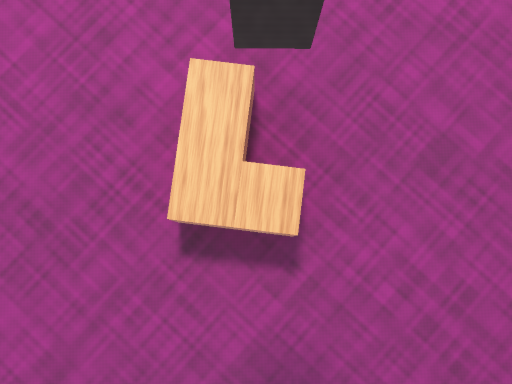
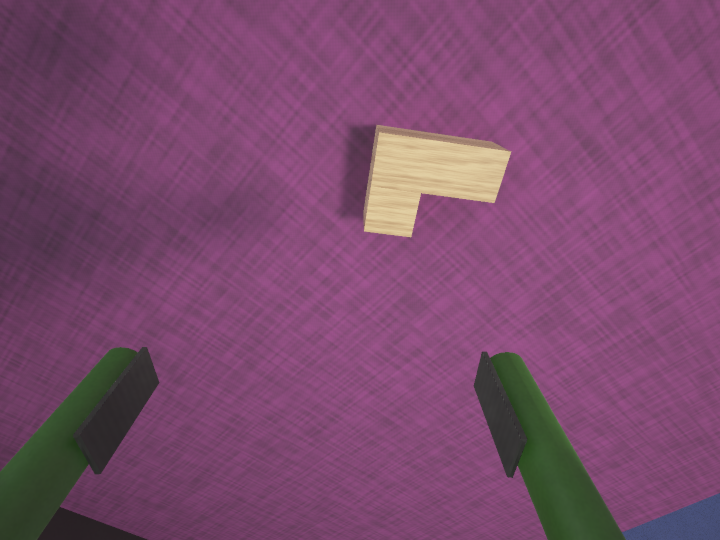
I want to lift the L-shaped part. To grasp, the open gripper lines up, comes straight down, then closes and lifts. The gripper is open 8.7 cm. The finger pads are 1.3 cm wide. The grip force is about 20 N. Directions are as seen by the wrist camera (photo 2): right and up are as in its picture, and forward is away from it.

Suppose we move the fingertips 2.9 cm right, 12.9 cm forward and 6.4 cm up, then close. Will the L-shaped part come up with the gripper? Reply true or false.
true

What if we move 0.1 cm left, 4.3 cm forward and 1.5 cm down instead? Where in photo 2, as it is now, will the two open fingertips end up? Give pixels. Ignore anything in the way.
(216, 375) and (439, 377)

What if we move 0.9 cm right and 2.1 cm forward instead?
(219, 347) and (483, 350)

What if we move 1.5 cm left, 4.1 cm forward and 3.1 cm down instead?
(175, 416) and (402, 418)
